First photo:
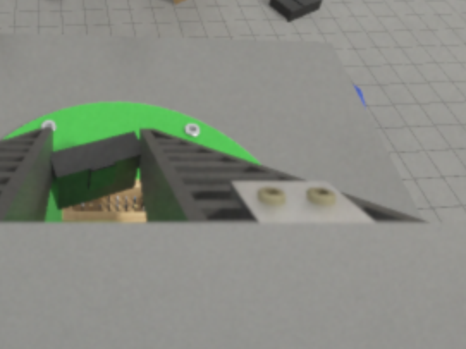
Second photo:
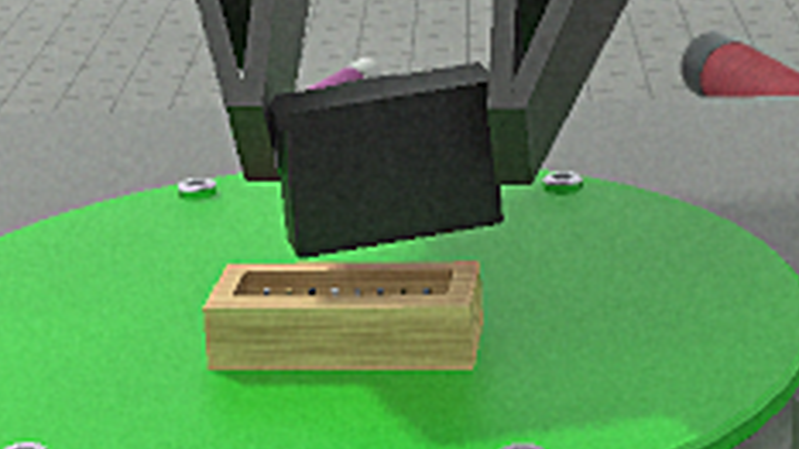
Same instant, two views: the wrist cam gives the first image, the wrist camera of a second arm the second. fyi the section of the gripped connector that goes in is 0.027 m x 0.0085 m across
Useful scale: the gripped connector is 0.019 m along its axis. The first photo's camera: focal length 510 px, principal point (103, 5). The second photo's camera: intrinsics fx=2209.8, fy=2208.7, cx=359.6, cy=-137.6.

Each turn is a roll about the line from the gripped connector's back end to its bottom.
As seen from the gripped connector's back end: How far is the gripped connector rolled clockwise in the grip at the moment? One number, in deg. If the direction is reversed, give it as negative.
-20
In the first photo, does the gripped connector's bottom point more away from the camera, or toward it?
away
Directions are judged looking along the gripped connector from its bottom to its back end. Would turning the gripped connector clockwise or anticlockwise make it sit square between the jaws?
anticlockwise
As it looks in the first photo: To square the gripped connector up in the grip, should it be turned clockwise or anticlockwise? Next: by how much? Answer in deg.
clockwise, 20°
